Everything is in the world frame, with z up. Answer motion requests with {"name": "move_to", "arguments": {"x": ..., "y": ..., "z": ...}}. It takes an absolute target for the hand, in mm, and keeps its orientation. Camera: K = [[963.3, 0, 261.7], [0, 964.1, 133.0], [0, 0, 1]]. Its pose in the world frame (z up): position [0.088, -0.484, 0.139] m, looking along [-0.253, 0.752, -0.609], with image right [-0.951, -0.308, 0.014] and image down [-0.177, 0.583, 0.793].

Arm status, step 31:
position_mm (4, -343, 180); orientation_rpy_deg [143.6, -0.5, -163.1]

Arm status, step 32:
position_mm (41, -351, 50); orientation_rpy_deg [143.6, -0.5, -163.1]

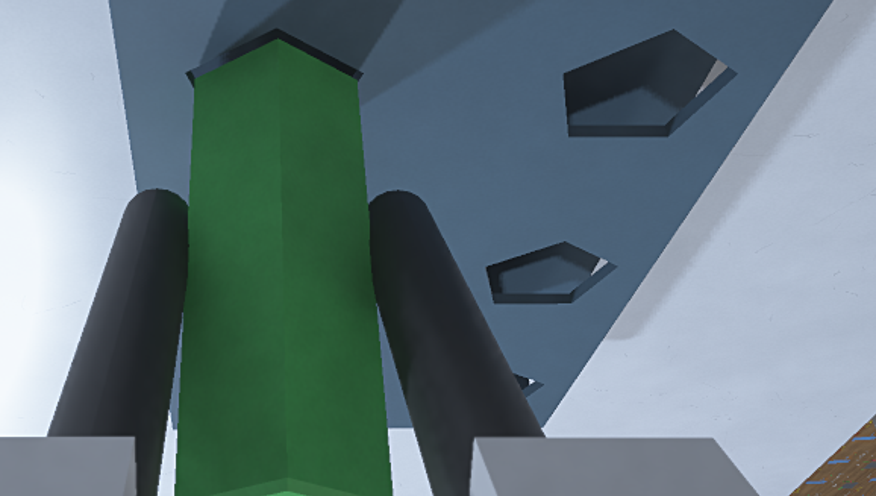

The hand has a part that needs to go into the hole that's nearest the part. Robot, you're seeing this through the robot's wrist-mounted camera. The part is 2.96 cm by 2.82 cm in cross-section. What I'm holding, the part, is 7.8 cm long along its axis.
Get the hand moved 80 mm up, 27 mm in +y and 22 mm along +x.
{"name": "move_to", "arguments": {"x": 63, "y": -324, "z": 130}}

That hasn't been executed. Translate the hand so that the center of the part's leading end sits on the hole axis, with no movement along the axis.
{"name": "move_to", "arguments": {"x": 41, "y": -351, "z": 50}}
